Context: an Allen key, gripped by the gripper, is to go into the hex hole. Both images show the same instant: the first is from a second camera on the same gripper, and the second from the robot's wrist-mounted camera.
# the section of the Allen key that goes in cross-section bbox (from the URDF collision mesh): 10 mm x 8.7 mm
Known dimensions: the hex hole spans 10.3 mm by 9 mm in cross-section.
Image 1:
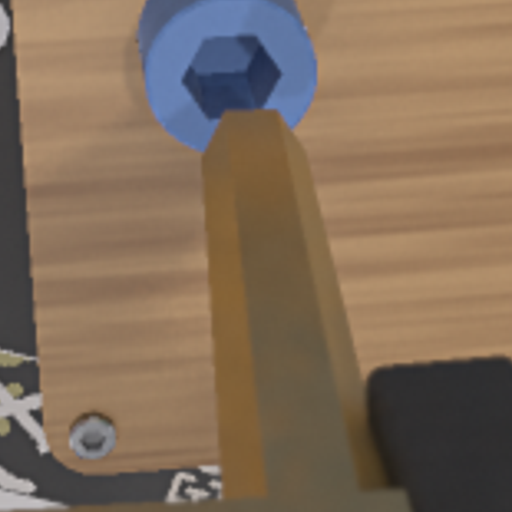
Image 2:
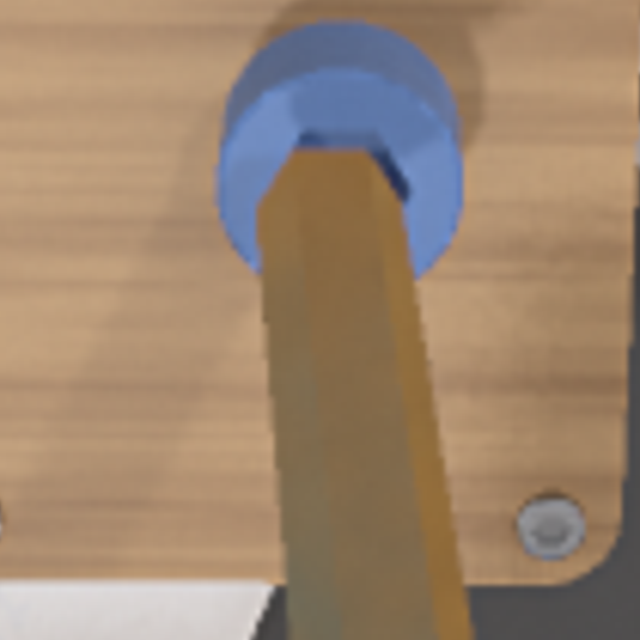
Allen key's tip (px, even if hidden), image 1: [253, 152]
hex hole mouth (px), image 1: [231, 77]
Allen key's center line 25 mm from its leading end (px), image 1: [267, 244]
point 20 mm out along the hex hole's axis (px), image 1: [255, 163]
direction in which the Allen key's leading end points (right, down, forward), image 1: [0.02, -0.12, 0.99]
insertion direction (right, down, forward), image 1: [-0.05, -0.25, 0.97]
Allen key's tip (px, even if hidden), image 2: [328, 203]
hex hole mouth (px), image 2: [339, 191]
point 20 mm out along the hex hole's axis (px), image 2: [337, 294]
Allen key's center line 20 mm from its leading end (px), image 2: [346, 352]
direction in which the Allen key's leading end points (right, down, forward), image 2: [-0.07, -0.54, 0.84]
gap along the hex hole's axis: 11.1 mm
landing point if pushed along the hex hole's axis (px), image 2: [329, 149]
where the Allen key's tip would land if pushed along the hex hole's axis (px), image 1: [240, 105]
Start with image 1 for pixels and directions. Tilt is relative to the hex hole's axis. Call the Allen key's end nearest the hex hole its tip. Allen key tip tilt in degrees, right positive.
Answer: 2
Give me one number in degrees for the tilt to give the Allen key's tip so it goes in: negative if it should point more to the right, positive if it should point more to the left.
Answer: +2°
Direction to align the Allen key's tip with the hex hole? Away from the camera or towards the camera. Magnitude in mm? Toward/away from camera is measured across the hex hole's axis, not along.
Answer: 3.2 mm towards
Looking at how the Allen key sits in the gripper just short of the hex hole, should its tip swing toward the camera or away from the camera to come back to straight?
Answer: Its tip should swing 8° toward the camera.
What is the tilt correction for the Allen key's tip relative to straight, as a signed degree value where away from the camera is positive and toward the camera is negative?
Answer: -8°
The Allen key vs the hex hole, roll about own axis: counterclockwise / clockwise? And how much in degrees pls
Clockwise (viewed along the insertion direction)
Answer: 0 degrees
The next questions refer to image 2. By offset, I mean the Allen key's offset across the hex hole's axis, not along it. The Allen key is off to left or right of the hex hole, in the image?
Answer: Left
